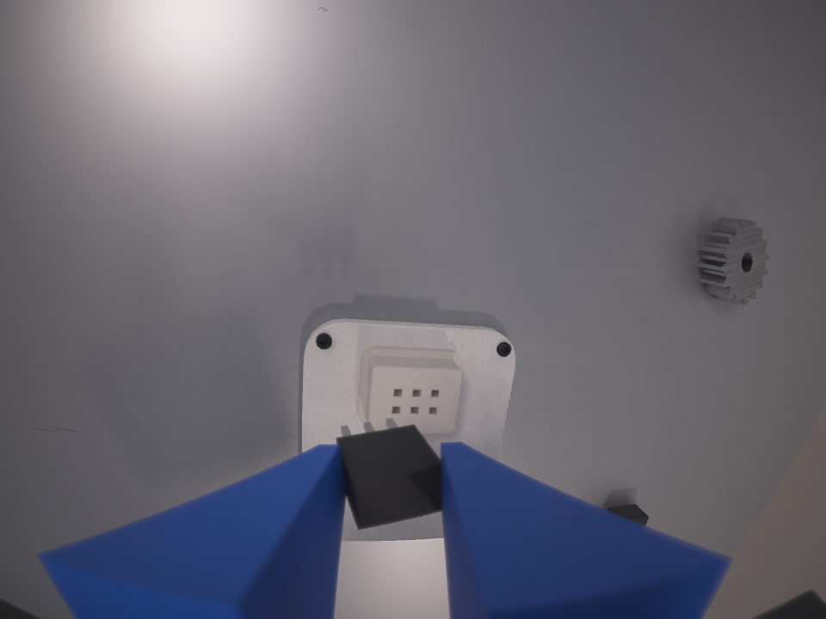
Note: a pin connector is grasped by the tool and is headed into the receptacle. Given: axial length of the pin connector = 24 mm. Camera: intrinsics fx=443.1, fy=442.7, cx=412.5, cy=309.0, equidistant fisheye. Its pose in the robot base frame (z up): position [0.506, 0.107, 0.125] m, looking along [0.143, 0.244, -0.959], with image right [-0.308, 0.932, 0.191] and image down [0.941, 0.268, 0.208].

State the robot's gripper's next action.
Swing the pin connector's tail end 7.2° left and 3.3° to the near side, pivoting on its tip. Twist it 7.8° clockwise, as seen from its tail end. Shift the pin connector 13.7 mm right and 5.7 mm to the far side. Then slide it straight in.

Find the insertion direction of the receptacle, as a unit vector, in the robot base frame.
[0.00, 0.00, -1.00]

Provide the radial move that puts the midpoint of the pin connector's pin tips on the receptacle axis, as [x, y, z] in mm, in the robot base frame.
[-3.1, 14.5, 0.0]

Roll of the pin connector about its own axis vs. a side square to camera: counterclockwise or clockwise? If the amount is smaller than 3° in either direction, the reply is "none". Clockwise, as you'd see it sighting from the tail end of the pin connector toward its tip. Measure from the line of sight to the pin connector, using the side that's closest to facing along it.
Clockwise

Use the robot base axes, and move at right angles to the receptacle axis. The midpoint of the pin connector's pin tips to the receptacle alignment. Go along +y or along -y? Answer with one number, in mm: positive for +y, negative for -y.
+14.5

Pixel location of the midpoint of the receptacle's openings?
(415, 402)

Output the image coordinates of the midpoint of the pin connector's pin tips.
(367, 434)

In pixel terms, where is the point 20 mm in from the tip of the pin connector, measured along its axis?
(393, 485)

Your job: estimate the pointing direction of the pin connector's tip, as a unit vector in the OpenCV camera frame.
[-0.32, -0.22, 0.92]

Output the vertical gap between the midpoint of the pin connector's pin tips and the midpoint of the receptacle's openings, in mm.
19.2 mm

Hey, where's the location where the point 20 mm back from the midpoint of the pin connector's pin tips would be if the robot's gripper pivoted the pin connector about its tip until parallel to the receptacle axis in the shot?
(378, 485)

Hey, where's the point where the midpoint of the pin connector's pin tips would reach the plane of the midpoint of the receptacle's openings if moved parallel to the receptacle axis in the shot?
(360, 400)
